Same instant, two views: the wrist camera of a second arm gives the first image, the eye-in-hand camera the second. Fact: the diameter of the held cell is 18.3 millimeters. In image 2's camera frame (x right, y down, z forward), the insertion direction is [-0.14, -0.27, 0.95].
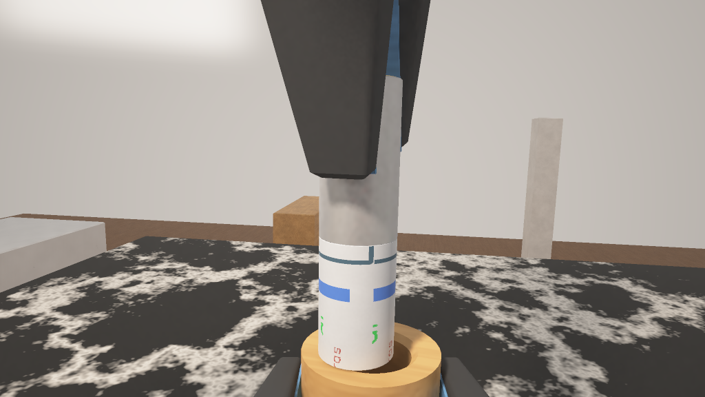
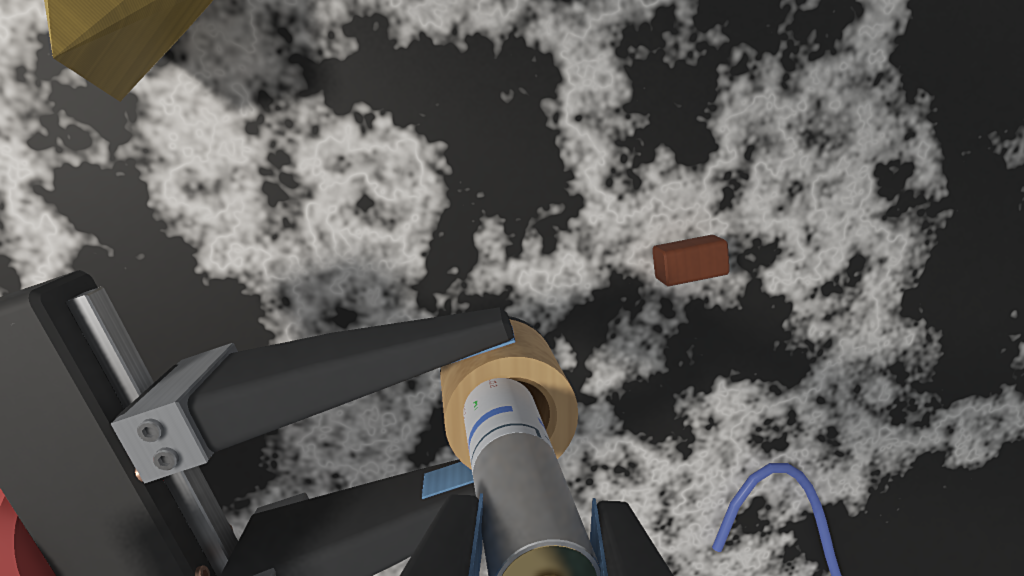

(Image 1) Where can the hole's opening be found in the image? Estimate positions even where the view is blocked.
(370, 348)
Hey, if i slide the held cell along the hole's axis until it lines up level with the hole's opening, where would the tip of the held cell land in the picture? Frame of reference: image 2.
(499, 410)
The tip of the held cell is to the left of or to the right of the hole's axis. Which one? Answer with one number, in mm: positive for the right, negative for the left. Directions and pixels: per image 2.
-2.6
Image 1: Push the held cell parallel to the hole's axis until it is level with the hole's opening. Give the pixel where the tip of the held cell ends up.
(355, 352)
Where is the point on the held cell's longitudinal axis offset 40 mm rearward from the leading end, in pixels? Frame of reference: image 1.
(359, 189)
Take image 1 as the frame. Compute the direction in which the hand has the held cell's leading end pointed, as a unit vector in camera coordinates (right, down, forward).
[-0.02, 0.99, 0.16]
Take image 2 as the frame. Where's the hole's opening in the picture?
(512, 419)
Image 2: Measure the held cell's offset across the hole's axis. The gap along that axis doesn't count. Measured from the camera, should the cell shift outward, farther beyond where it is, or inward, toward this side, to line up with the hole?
Outward
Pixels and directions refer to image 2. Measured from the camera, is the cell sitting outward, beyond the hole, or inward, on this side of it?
Inward
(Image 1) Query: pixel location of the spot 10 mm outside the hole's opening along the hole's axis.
(371, 310)
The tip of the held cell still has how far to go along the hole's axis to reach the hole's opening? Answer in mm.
0.2 mm
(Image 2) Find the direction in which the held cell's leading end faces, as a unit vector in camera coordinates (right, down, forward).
[-0.14, -0.27, 0.95]
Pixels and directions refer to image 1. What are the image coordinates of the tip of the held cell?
(355, 352)
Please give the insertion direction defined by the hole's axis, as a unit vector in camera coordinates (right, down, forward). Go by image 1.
[-0.02, 0.99, 0.16]
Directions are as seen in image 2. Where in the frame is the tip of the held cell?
(499, 410)
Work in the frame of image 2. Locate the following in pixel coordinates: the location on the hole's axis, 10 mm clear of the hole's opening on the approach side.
(518, 438)
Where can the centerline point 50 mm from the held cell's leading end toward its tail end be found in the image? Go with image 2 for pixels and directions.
(532, 532)
